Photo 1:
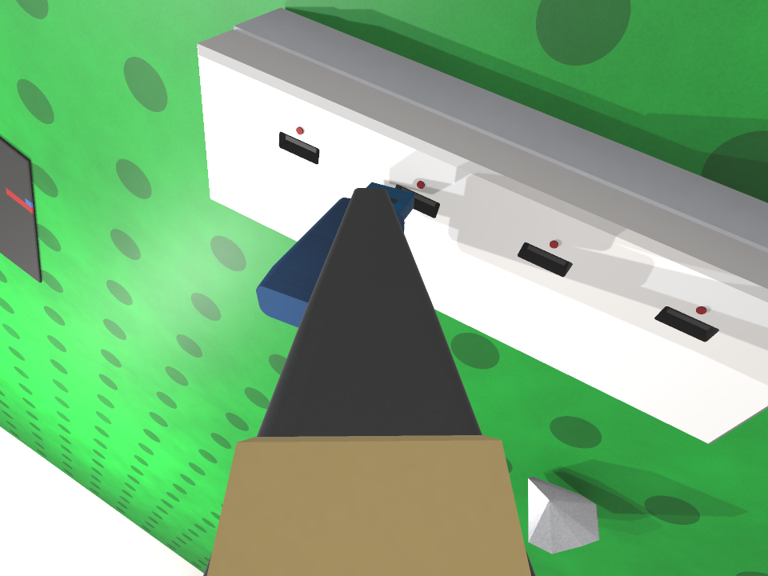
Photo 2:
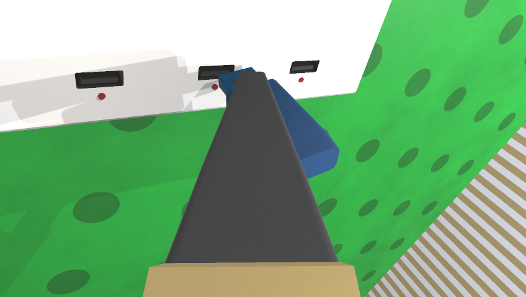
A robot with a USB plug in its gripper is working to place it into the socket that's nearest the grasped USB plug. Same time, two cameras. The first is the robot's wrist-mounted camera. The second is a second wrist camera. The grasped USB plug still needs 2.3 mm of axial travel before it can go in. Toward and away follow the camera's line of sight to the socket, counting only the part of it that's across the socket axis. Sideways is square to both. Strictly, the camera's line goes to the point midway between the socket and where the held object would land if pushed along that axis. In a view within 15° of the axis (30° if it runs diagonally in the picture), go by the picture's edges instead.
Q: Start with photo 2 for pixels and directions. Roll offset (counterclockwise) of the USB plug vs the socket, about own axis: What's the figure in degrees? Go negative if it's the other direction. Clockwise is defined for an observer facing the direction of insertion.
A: 11.0
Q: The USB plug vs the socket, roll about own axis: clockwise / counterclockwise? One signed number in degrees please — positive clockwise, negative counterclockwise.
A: -11.0
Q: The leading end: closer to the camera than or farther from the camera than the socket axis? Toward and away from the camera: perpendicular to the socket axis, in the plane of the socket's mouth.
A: farther
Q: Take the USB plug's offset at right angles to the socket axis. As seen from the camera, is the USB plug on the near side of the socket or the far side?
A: far
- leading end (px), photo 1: (392, 194)
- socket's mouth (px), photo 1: (415, 201)
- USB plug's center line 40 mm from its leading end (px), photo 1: (309, 291)
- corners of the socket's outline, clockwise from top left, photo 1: (396, 183), (440, 203), (435, 218), (392, 199)
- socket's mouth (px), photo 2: (216, 72)
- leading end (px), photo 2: (235, 76)
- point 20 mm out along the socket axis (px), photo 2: (242, 105)
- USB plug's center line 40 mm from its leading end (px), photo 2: (299, 151)
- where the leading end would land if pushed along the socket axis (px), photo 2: (232, 73)
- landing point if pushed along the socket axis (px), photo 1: (396, 190)
